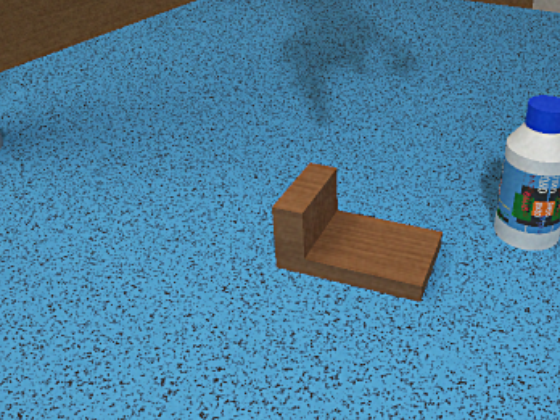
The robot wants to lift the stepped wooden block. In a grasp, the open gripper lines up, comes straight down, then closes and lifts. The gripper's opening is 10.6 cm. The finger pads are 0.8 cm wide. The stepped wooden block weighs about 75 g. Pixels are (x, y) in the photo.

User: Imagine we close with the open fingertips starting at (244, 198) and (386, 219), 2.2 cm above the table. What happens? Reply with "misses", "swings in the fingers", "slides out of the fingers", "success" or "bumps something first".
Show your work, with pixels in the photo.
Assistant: Way in: clear.
The fingers overlap it by 2.7 cm from their tips.
Width at the pads: 2.1 cm
Once gripped, the pads press on it head-on.
Weight: about 75 g
Center of mass: (341, 234), 2.9 cm horizontally from the middle of where it's gripped
The pads can hold that.
Answer: success
